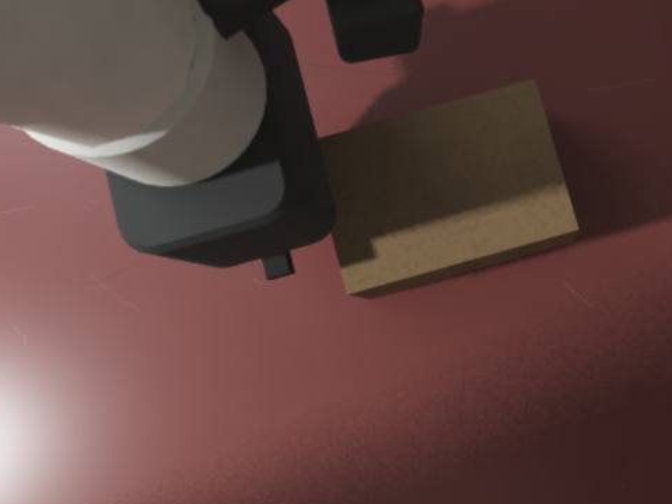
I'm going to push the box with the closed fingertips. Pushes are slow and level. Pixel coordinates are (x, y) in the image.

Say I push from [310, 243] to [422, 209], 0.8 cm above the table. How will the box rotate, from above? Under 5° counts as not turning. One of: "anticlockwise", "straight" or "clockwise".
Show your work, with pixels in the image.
In the image, it goes mostly right.
The center of mass is at [447, 194]. Projected to the push's height, it's at [450, 200].
The push's line passes through the center of mass.
Pushing right, through the center of mass, slides it with almost no turn.
Answer: straight
